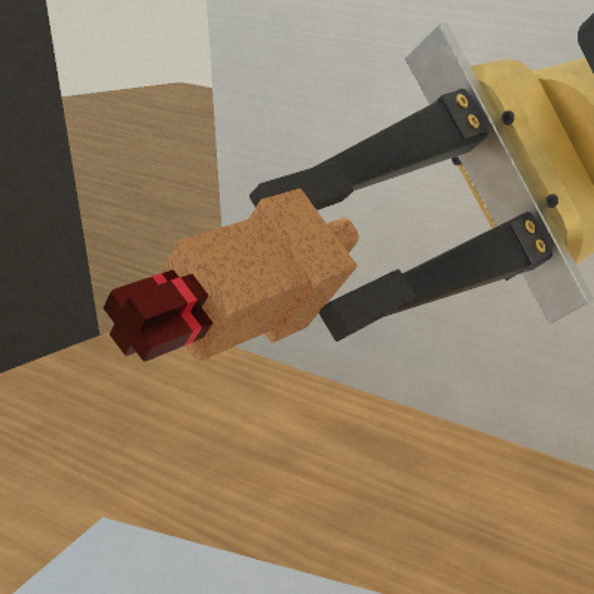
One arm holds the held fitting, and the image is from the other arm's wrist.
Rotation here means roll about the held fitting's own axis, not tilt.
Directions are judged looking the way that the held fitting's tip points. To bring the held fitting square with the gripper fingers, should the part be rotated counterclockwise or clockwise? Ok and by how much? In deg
Counterclockwise, 9.7°
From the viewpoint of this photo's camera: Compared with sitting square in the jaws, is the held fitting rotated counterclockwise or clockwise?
Counterclockwise
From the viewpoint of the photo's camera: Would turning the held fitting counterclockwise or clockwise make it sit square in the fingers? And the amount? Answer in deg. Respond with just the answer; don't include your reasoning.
Clockwise, 9.7°
